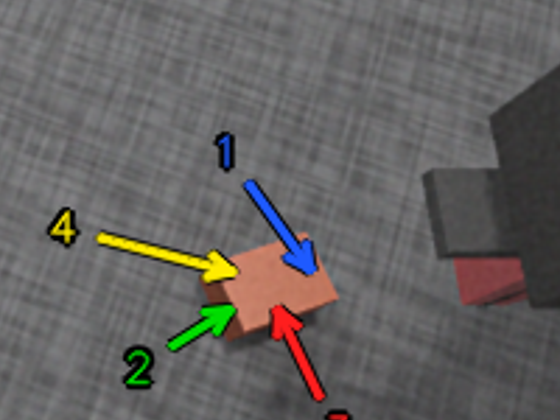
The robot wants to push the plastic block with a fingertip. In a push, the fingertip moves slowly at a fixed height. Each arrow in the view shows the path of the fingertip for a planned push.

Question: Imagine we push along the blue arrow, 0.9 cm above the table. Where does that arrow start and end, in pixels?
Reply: From [249, 184] to [310, 268]

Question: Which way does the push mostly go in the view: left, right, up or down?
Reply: down

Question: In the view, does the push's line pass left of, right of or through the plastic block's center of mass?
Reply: Right of it

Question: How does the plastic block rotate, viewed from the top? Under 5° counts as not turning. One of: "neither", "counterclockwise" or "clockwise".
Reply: clockwise
